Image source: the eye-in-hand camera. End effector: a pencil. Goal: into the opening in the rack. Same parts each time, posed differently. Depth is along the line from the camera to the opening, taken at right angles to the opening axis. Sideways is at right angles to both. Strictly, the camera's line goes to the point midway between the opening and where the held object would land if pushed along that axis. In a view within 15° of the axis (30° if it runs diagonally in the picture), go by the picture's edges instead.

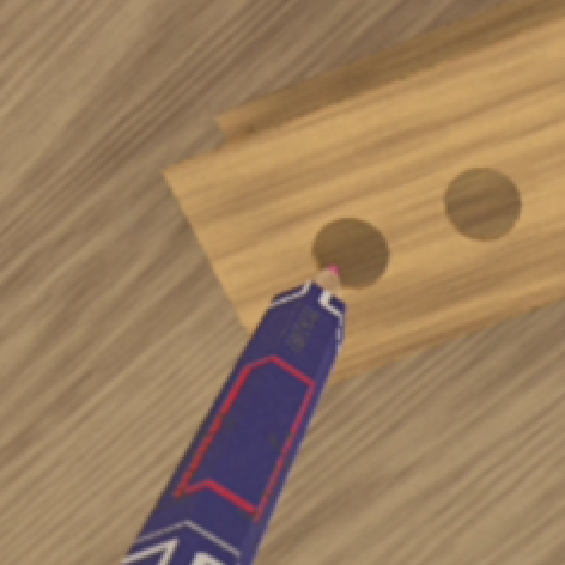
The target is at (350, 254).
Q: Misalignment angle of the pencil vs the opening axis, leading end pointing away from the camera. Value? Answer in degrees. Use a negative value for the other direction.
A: 1
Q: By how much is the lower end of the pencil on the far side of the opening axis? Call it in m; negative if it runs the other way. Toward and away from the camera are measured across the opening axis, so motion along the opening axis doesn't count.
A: -0.0002
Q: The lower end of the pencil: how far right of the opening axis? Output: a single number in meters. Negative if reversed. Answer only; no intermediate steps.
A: -0.0014
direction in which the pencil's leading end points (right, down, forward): [-0.05, -0.34, 0.94]

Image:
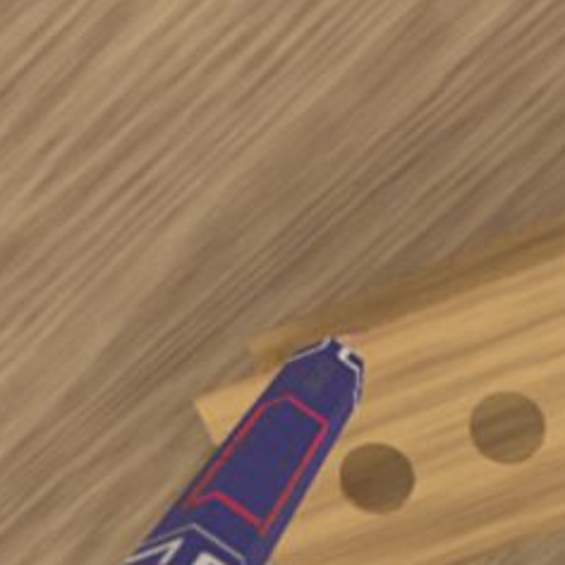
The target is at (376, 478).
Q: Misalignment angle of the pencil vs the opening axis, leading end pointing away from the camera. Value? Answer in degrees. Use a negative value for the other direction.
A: 0
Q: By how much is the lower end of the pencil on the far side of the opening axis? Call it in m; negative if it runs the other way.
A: -0.0187
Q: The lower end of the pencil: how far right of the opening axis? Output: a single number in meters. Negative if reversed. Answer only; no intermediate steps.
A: -0.0121
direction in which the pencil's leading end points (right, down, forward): [-0.02, -0.23, 0.97]

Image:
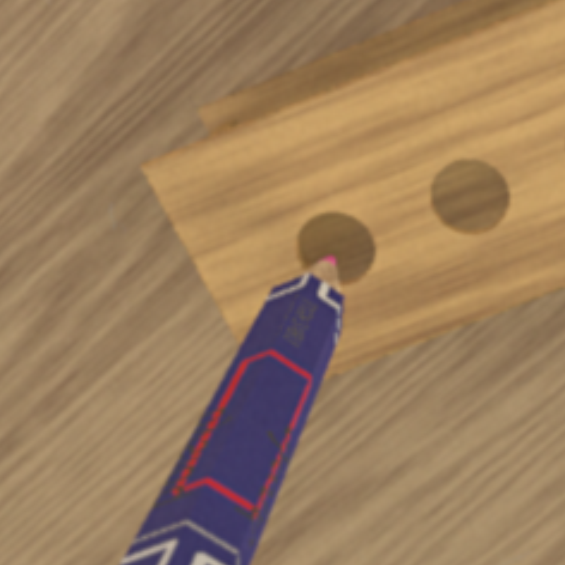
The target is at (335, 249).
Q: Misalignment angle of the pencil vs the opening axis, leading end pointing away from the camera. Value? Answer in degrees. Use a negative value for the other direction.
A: 0
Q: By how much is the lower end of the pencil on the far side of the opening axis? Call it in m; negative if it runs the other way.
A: 0.0000
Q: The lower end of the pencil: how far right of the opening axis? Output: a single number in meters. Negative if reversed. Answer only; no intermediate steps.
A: 0.0000
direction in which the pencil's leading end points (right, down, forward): [-0.05, -0.36, 0.93]

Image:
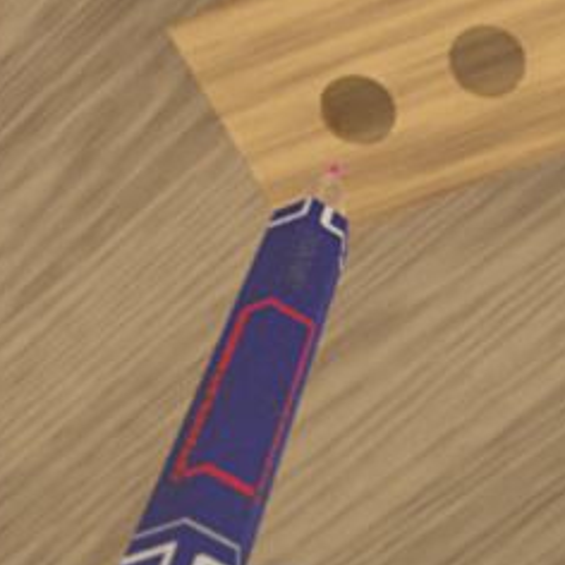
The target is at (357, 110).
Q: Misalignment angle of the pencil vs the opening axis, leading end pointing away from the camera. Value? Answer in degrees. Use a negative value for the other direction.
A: 0
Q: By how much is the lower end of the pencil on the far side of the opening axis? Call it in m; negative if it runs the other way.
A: 0.0000
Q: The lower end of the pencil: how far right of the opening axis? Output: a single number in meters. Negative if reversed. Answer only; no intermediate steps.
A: 0.0000
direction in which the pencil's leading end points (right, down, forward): [-0.03, -0.51, 0.86]

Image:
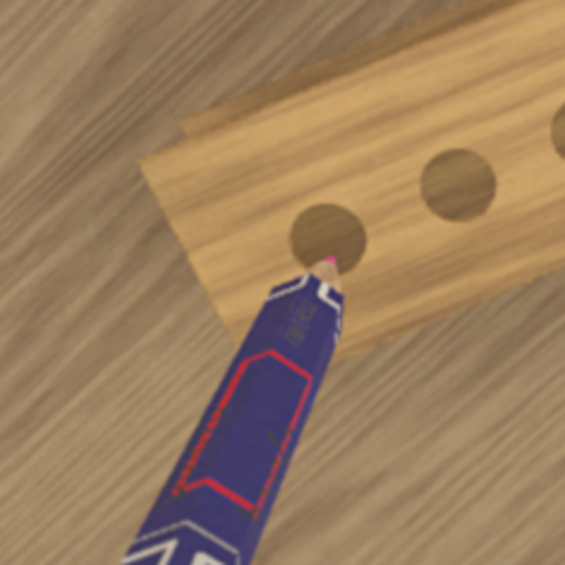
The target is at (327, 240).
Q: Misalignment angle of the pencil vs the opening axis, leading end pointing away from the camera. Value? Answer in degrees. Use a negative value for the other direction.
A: -6
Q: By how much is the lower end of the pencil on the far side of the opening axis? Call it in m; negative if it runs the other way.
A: -0.0007
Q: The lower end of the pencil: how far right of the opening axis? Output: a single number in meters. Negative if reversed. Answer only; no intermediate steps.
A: 0.0013
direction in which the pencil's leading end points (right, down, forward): [-0.05, -0.36, 0.93]

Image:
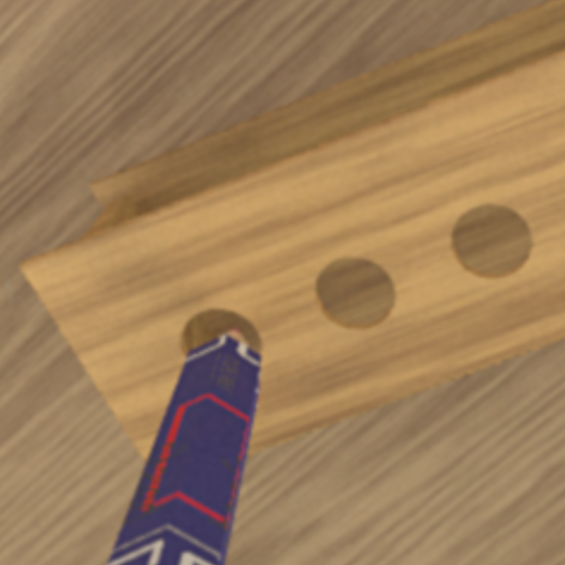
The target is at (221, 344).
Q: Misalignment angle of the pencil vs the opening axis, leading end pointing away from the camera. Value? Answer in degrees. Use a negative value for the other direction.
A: 13
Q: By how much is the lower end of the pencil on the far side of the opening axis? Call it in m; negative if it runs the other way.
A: -0.0028
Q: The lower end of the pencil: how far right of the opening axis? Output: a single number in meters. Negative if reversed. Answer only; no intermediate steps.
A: 0.0011
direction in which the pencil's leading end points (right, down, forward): [-0.21, -0.23, 0.95]

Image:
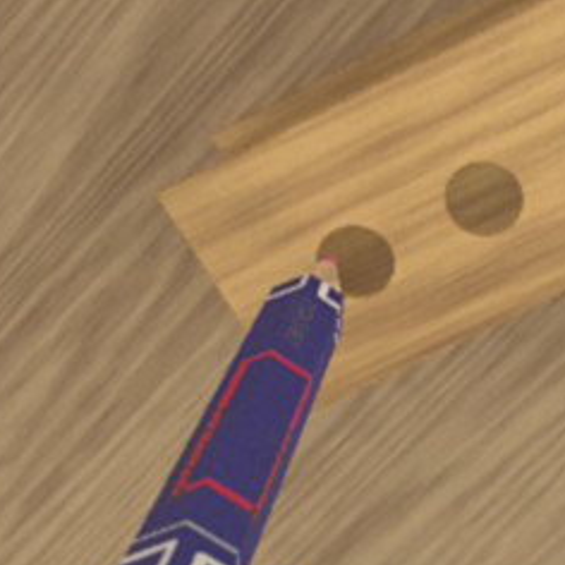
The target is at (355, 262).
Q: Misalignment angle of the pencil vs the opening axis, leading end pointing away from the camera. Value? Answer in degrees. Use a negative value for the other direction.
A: 0
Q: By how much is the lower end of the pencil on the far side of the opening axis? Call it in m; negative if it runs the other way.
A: -0.0006
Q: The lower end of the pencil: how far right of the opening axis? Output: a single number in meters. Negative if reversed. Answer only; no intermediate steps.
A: -0.0033
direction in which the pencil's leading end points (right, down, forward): [-0.05, -0.36, 0.93]

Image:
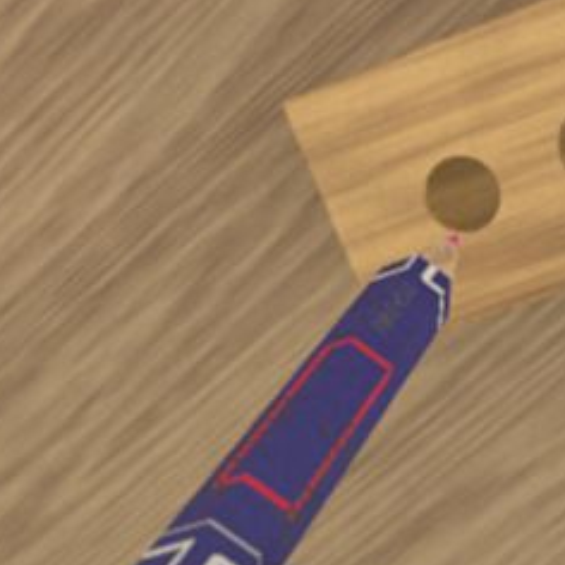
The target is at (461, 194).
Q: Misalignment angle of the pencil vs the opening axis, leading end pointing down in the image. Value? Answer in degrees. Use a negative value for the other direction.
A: -11
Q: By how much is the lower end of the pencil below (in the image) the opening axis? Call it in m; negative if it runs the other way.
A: 0.0049
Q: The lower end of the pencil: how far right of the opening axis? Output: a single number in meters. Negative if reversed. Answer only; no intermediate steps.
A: 0.0005
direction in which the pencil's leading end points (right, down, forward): [0.15, -0.39, 0.91]
